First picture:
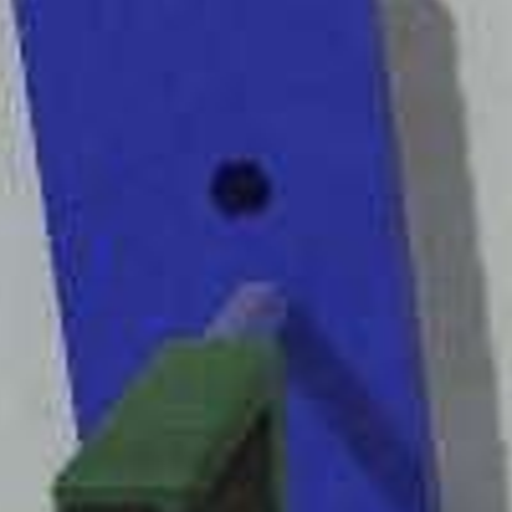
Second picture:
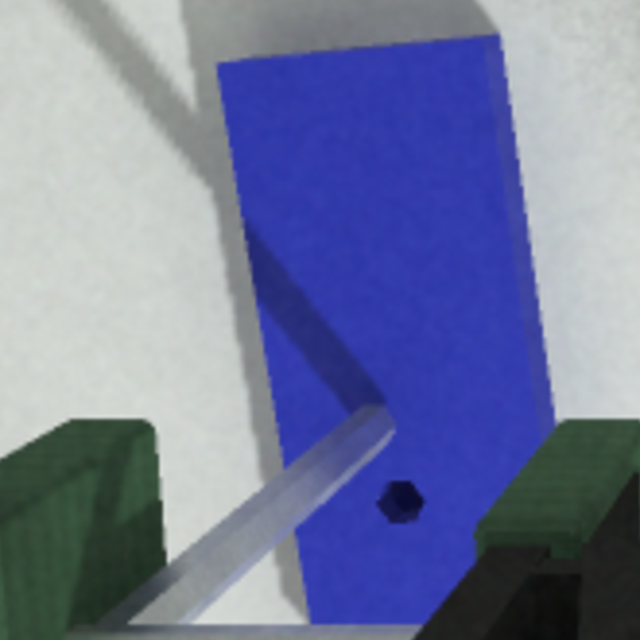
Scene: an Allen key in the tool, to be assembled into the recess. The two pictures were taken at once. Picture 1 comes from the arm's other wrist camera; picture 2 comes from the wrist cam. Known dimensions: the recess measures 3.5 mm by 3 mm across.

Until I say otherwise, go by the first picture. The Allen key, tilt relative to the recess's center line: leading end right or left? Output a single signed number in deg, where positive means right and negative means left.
0
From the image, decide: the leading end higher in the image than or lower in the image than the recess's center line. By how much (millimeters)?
lower, 5.8 mm
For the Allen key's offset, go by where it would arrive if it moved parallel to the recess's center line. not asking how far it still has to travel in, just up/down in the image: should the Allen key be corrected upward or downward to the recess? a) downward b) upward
b
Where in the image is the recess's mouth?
(240, 190)
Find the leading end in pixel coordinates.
(261, 305)
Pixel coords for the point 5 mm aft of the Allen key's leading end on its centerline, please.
(247, 324)
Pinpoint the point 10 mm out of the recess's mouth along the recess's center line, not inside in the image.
(211, 222)
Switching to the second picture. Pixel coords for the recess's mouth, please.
(400, 502)
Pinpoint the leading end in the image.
(375, 424)
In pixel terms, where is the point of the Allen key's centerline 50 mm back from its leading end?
(138, 628)
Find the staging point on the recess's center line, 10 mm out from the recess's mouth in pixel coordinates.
(366, 537)
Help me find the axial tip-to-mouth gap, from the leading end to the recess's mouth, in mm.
1.5 mm
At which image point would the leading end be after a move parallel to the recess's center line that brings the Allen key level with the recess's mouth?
(380, 420)
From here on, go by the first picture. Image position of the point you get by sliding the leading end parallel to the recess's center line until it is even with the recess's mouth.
(264, 300)
